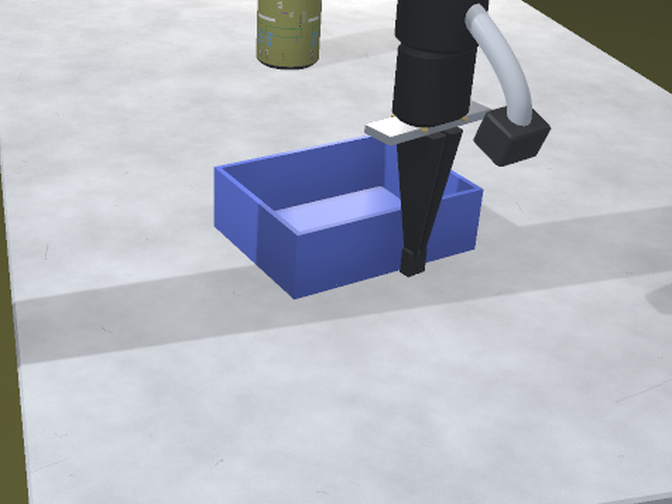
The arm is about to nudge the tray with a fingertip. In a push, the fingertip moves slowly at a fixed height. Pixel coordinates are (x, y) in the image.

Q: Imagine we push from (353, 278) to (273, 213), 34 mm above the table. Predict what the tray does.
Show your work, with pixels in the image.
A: In the image, it goes mostly left.
The center of mass is at (343, 217). Projected to the push's height, it's at (345, 195).
The push's line passes below the center of mass.
Pushing left, below the center of mass, turns it clockwise.
Answer: It slides, and turns clockwise by about 30° (seen from above).
